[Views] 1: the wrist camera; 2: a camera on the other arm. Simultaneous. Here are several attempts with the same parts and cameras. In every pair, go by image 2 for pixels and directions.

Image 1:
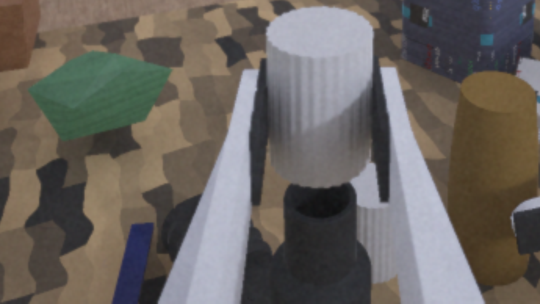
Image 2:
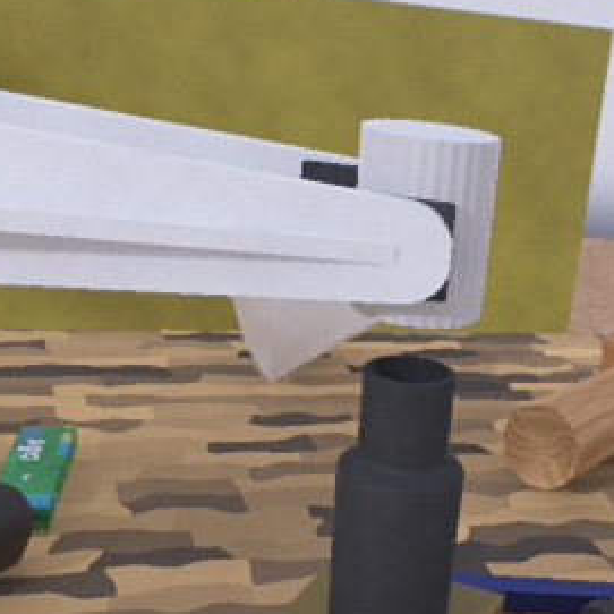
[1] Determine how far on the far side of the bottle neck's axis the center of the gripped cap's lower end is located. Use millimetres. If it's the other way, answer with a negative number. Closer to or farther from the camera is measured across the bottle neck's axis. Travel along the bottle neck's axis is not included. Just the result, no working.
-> 0.0

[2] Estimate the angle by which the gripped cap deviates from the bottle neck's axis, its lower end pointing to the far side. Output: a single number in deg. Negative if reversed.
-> 0
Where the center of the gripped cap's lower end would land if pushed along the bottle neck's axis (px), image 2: (410, 369)

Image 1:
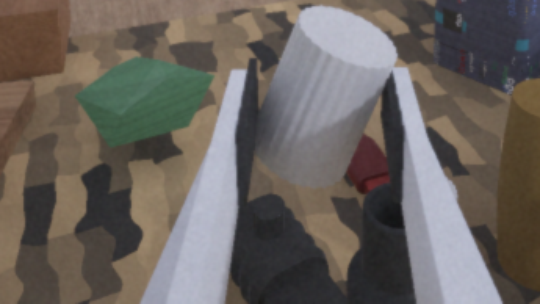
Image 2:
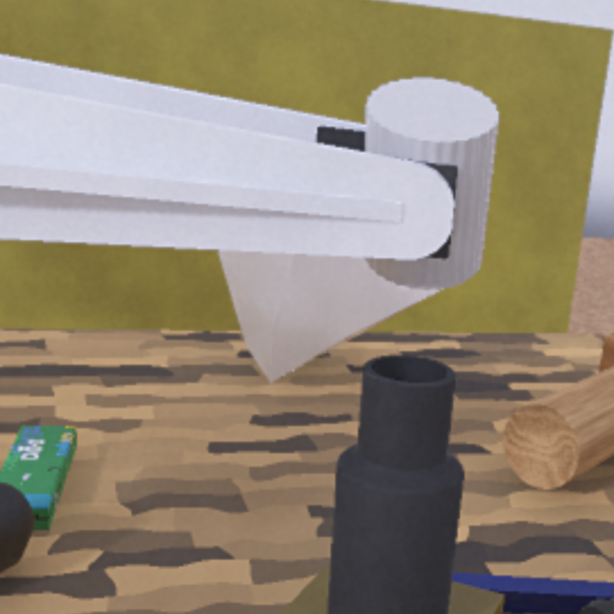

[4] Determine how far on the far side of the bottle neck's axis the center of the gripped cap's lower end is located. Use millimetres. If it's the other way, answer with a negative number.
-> +21.6

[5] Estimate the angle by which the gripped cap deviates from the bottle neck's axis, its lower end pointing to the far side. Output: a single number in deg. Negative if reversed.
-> +21
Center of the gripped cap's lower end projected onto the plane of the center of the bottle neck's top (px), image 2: (415, 332)
